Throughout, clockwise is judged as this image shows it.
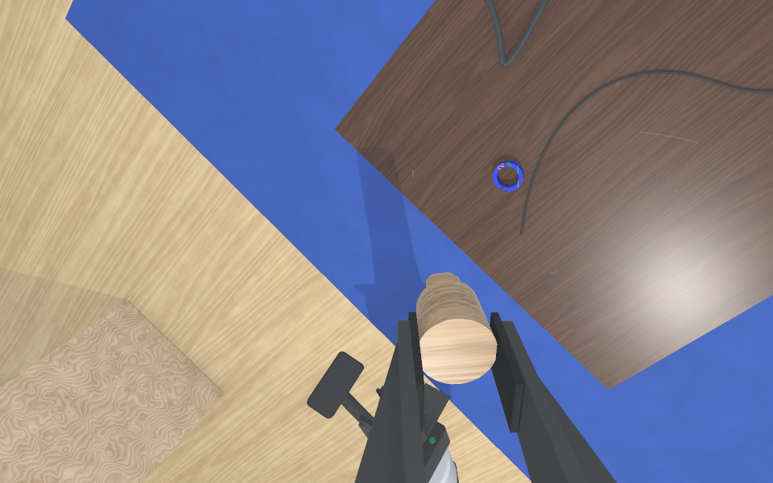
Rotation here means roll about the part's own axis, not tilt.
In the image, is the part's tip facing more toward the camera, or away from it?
away
